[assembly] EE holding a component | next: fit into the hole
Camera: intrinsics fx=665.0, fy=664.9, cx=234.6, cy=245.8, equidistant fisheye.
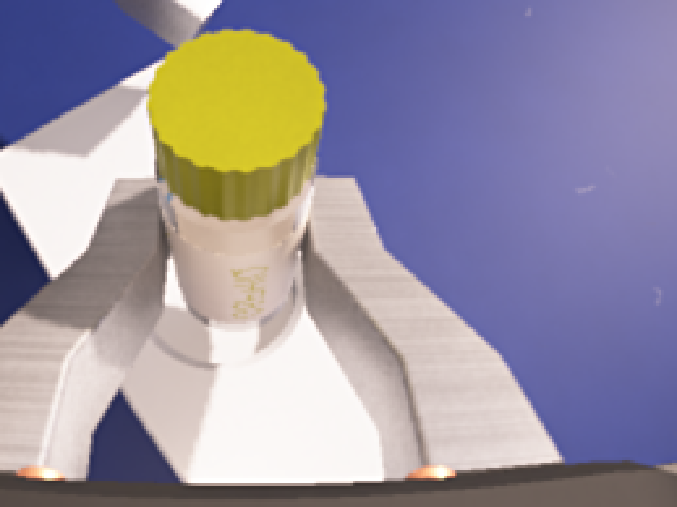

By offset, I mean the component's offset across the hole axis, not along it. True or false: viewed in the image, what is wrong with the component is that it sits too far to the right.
True

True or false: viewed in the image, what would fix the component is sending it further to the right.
False

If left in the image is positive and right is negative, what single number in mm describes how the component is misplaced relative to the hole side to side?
-3 mm
